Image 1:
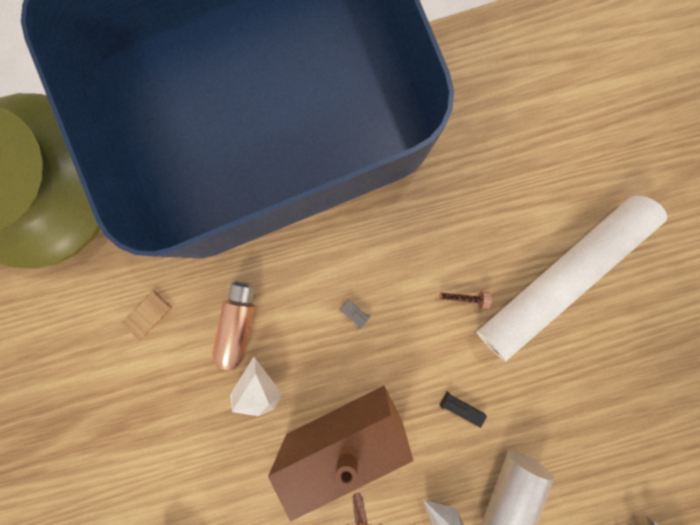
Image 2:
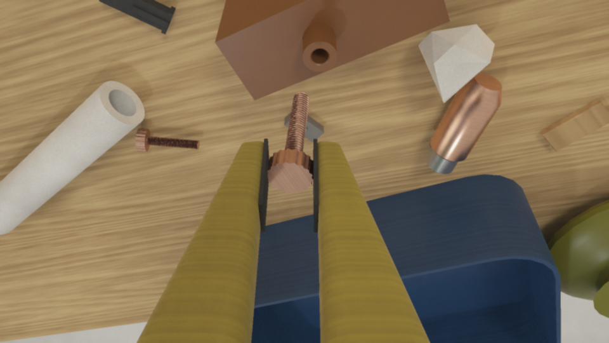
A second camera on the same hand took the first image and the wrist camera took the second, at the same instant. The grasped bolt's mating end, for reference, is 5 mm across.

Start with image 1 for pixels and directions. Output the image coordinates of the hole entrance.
x=346, y=477

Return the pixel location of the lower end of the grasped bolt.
x=357, y=498

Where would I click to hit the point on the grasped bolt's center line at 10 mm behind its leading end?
x=359, y=512

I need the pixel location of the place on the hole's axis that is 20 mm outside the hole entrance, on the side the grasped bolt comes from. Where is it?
x=344, y=504

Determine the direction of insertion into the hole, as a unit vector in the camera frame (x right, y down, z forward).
[0.03, 0.01, 1.00]

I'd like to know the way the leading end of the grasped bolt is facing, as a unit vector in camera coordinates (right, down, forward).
[-0.06, 0.09, 0.99]

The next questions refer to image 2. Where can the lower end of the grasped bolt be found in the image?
x=301, y=97

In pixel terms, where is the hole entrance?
x=319, y=57

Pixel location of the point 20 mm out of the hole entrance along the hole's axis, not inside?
x=321, y=94

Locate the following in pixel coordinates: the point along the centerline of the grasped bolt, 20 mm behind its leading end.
x=294, y=146

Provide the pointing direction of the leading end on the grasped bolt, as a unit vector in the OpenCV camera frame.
[0.09, -0.76, 0.65]

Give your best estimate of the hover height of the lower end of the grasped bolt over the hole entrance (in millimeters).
19

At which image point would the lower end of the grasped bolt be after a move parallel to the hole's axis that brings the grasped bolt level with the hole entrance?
x=302, y=62

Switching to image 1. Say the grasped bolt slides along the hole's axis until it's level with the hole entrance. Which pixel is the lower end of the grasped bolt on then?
x=357, y=472

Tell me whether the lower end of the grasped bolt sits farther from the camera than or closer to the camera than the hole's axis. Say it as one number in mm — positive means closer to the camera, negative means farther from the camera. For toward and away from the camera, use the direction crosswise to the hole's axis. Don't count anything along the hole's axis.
2

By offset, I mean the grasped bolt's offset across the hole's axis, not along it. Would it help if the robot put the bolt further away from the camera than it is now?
Yes

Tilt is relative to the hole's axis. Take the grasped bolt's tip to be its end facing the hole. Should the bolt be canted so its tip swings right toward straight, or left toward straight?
Right

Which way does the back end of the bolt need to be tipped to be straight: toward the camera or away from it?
The back end needs to be tipped away from the camera.

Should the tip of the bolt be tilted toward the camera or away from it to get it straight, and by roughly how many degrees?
Toward the camera, 4.6°

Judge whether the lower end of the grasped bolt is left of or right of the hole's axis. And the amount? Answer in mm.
6 mm right

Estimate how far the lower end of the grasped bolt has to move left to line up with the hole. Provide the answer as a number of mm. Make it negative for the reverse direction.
6

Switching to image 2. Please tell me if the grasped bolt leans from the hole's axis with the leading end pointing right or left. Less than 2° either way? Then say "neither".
Right

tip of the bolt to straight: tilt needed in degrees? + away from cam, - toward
+4.3°

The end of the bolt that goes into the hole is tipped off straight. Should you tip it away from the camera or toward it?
away
